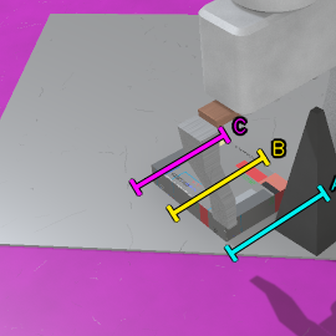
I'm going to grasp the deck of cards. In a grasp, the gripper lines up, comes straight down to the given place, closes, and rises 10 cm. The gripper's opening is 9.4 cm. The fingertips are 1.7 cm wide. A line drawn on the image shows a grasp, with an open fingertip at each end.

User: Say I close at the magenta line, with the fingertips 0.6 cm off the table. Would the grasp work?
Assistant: Yes
